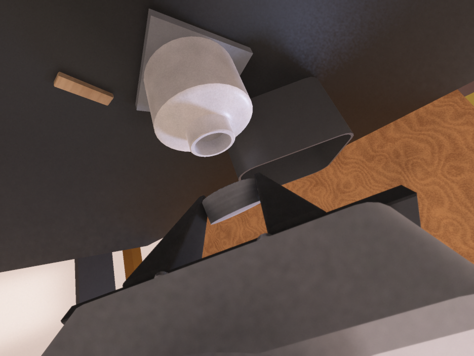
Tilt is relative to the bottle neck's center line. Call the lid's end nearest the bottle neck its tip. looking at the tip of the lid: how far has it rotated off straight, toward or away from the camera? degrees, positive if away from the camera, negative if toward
-6°
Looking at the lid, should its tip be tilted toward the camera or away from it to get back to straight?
away
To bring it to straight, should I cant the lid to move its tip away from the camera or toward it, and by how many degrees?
Tip away from the camera, 6°
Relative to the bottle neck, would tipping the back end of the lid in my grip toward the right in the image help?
No
